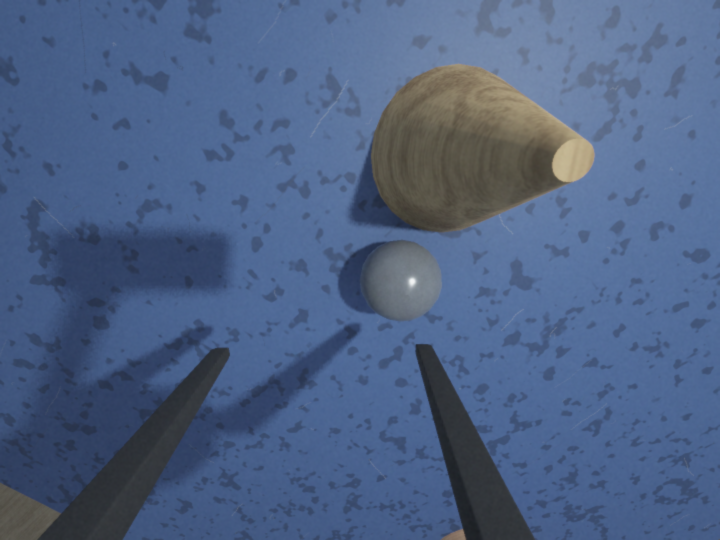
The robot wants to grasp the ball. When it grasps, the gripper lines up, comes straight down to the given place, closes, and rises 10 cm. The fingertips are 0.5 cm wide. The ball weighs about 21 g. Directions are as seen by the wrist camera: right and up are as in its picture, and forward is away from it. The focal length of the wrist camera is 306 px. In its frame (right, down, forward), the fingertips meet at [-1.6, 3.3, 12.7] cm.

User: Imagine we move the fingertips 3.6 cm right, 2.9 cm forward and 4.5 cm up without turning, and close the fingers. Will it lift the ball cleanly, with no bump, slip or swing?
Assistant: No.

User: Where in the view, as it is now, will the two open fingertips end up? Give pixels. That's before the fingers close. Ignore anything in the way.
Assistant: [324, 248] and [476, 245]

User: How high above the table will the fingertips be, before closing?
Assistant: 1.4 cm

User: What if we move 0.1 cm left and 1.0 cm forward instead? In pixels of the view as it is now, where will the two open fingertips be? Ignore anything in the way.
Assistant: [236, 345] and [408, 342]

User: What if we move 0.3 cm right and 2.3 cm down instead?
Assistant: [236, 407] and [422, 404]
